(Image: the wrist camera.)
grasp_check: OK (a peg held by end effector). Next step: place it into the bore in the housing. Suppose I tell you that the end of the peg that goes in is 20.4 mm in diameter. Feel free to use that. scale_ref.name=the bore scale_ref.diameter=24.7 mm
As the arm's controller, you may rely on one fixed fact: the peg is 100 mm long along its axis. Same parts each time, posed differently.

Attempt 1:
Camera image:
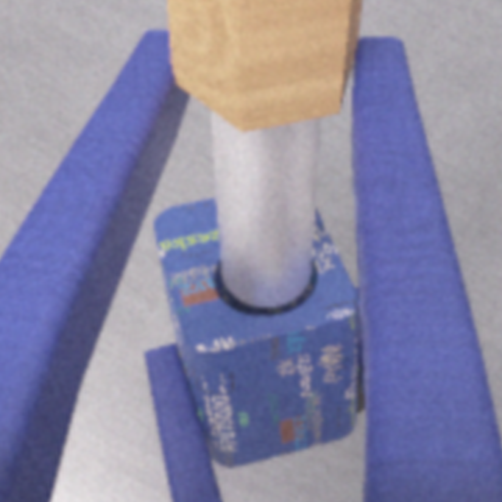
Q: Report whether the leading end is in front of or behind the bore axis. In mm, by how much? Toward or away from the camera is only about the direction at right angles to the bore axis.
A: In front, 1 mm
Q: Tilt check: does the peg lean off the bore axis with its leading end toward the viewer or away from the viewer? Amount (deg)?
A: Away, 10 degrees

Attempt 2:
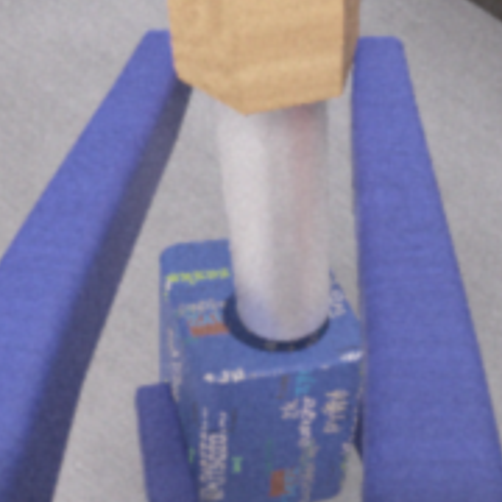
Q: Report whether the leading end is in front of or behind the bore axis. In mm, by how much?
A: In front, 2 mm
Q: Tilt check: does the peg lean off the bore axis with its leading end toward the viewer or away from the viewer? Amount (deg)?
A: Away, 9 degrees

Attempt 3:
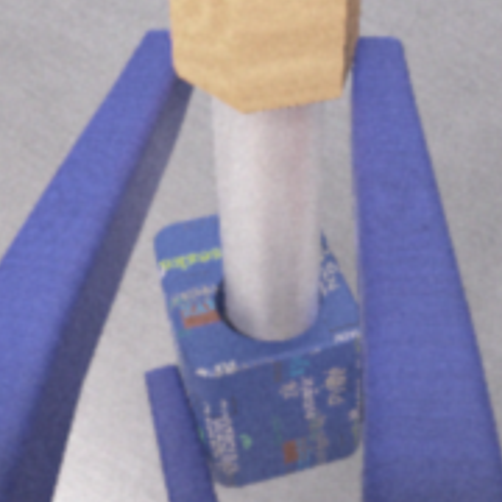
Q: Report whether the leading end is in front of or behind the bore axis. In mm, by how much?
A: In front, 5 mm
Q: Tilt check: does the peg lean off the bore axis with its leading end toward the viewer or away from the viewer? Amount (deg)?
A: 0 degrees

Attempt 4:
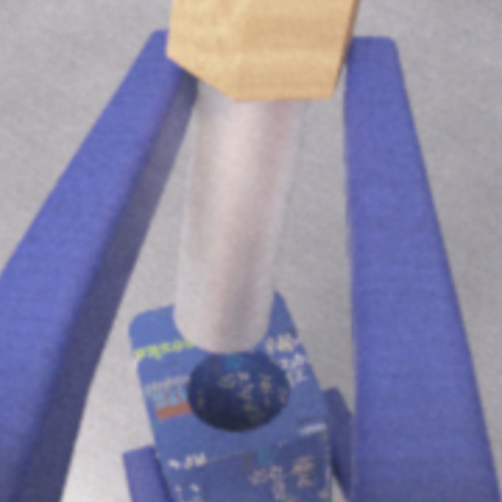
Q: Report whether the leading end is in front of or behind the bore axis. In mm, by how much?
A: Behind, 1 mm
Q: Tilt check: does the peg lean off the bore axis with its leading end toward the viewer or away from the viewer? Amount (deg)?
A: Toward, 3 degrees

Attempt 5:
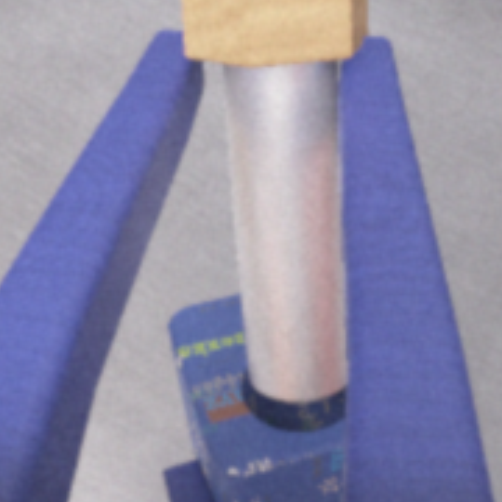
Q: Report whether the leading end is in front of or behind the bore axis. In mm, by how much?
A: In front, 3 mm
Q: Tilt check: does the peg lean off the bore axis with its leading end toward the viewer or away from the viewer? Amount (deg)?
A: Toward, 19 degrees

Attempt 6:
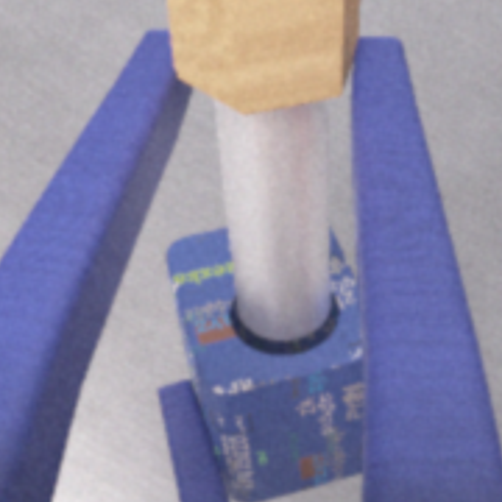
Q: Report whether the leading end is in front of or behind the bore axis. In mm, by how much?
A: Behind, 1 mm
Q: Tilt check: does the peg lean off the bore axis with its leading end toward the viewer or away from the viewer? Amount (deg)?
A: 0 degrees

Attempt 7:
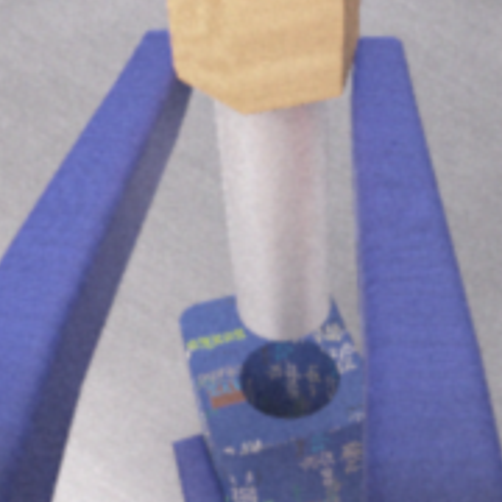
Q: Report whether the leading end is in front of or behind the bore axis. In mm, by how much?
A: 0 mm
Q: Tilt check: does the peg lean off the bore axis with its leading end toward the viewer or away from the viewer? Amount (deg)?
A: 0 degrees

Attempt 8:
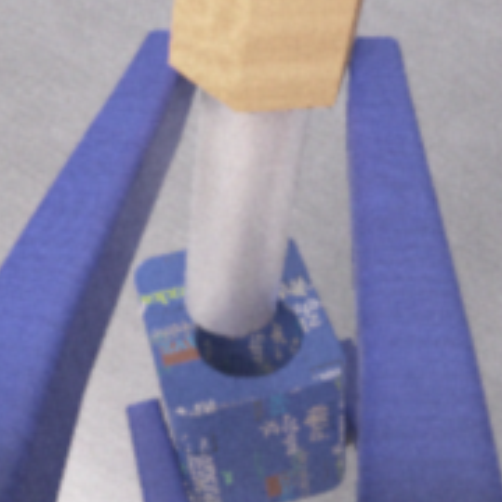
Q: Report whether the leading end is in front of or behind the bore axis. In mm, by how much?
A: Behind, 4 mm
